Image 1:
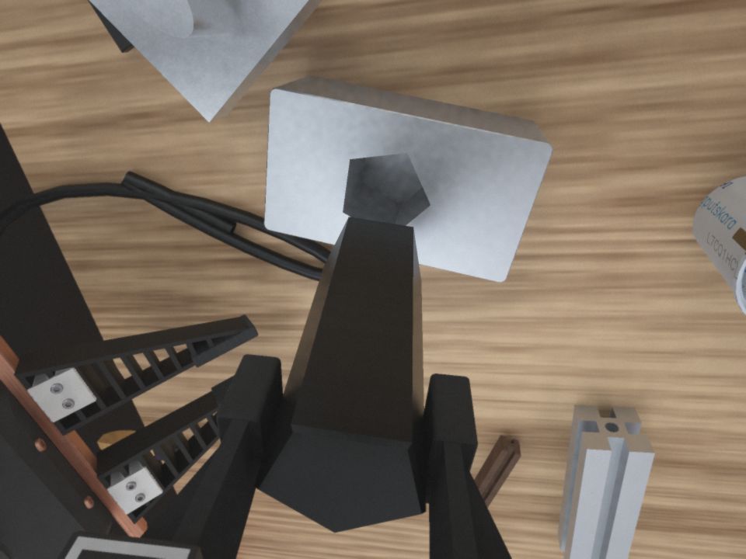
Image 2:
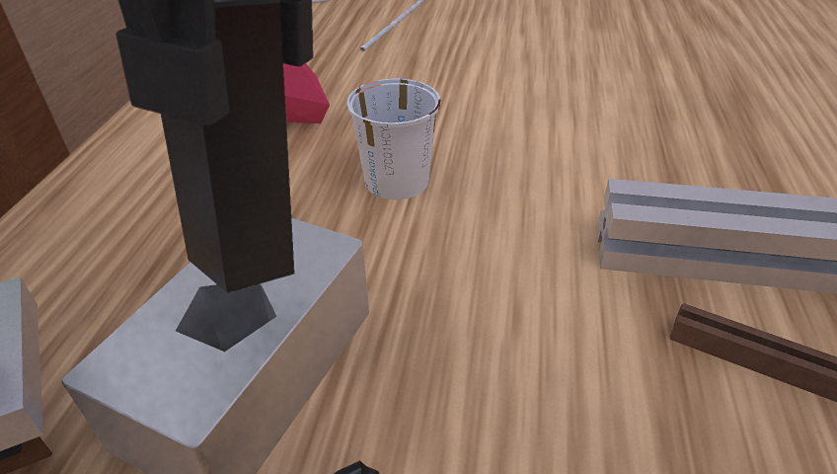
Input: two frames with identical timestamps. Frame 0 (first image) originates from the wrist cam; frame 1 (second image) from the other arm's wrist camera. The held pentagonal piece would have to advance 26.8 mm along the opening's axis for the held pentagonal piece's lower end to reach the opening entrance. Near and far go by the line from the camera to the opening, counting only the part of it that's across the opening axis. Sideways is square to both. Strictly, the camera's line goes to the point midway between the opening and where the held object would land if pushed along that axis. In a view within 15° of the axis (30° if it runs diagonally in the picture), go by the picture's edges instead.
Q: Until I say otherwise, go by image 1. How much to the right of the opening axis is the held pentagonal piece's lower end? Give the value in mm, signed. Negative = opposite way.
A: 5.8
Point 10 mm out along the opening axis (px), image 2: (220, 291)

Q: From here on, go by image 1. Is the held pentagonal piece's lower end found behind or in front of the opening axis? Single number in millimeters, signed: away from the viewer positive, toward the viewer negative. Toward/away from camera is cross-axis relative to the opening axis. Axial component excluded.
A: 11.3
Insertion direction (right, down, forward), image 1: [0.17, -0.48, 0.86]

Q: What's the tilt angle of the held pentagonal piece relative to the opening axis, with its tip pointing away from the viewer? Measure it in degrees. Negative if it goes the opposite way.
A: -2

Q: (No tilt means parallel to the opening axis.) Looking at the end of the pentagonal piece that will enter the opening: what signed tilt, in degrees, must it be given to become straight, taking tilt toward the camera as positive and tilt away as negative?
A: -2°
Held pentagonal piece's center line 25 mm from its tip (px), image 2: (239, 190)
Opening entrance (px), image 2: (227, 311)

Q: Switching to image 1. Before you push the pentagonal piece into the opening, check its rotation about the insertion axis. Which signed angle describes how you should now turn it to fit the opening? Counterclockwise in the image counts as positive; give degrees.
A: +17°

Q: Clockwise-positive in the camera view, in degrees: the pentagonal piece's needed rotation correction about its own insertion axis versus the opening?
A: -17°
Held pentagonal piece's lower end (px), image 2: (247, 258)
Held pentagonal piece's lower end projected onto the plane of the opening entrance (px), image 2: (262, 316)
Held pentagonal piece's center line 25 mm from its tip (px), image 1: (368, 303)
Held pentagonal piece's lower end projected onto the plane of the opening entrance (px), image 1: (387, 227)

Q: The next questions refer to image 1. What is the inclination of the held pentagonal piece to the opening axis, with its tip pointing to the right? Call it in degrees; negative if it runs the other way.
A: -6

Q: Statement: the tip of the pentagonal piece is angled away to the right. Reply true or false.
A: false
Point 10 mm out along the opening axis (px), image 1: (379, 204)
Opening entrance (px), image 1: (383, 194)
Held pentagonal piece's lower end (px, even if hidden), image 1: (375, 258)

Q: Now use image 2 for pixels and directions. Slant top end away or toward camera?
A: toward
